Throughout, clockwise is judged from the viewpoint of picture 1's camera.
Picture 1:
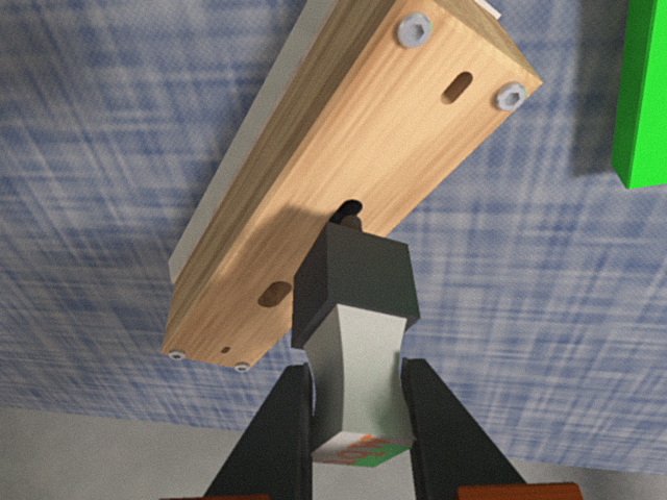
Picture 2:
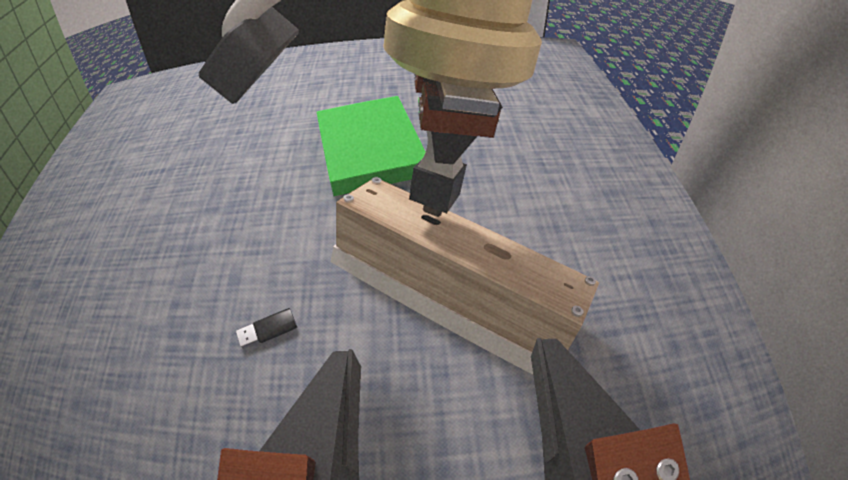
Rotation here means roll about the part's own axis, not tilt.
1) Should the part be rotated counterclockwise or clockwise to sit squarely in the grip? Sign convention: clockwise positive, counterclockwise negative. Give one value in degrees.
-27
